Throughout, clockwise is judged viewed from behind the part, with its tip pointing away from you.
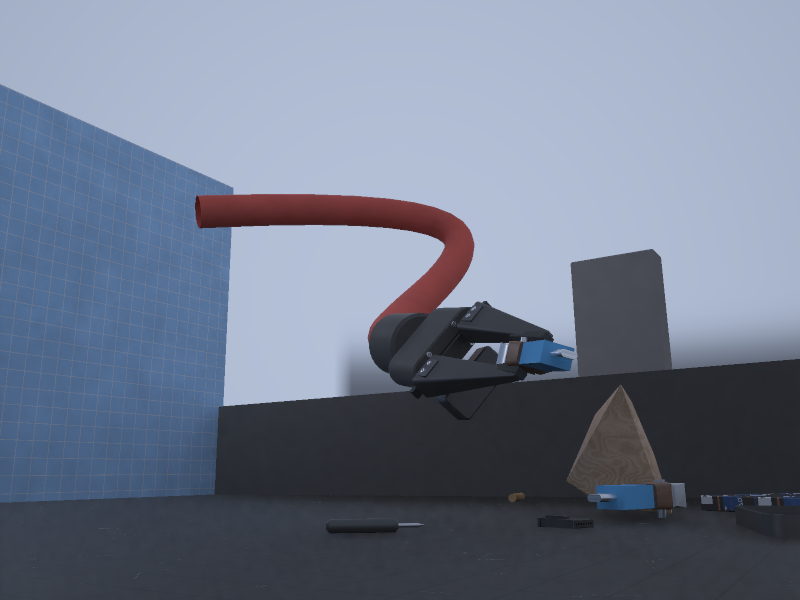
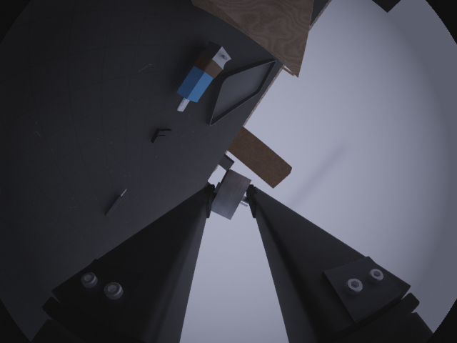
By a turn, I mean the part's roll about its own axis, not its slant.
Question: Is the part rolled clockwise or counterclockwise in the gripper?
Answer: Clockwise
